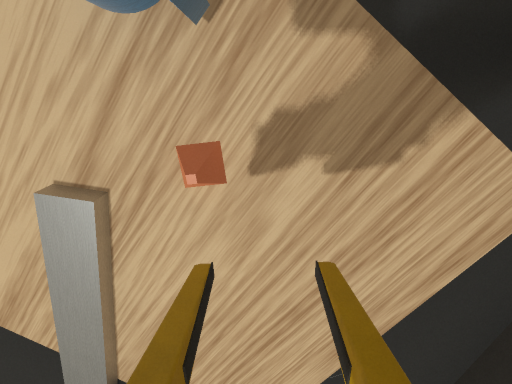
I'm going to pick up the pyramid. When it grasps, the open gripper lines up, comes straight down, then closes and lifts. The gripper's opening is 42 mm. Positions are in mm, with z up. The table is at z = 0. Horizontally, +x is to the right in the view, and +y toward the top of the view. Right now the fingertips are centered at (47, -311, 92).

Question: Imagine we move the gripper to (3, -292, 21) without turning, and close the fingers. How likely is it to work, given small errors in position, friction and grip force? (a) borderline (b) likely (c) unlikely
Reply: b
